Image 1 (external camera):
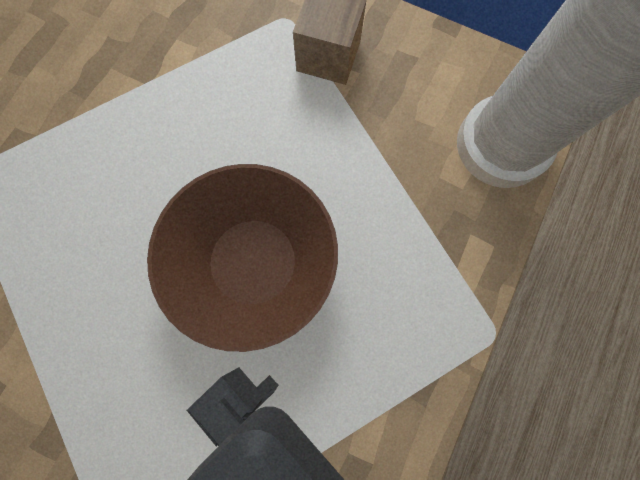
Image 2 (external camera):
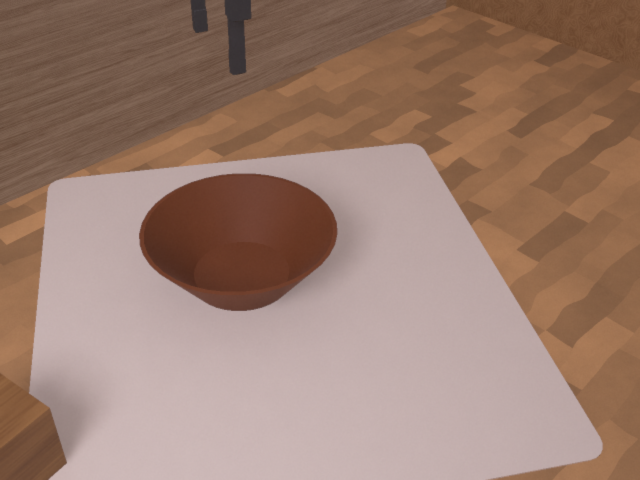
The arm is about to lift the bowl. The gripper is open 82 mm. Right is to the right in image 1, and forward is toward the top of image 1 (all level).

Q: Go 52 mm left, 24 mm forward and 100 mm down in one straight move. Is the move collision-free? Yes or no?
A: No
